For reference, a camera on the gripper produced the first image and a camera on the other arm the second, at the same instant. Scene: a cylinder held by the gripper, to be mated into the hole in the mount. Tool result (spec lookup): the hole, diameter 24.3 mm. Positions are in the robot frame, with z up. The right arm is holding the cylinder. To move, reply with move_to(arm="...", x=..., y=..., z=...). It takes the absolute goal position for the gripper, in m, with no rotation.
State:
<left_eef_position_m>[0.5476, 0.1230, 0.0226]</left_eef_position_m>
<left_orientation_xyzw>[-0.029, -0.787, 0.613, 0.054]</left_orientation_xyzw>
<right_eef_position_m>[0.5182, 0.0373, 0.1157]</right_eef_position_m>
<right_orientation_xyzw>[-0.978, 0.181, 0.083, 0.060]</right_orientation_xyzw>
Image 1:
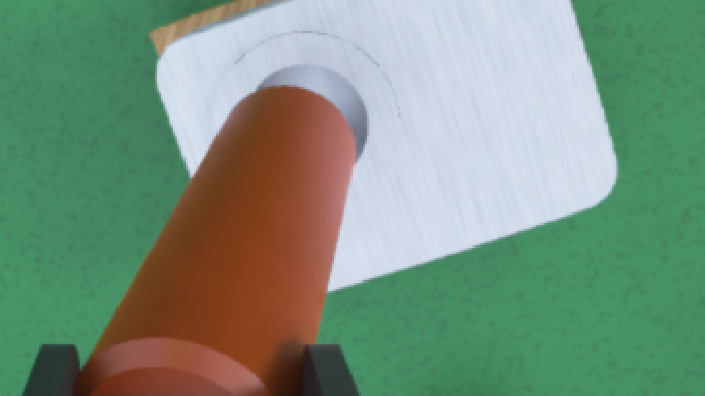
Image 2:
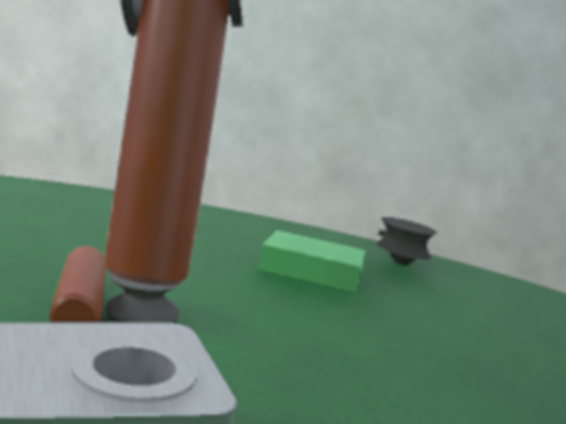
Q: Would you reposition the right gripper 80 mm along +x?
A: move_to(arm="right", x=0.5982, y=0.0373, z=0.1157)

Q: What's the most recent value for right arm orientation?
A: [-0.978, 0.181, 0.083, 0.060]
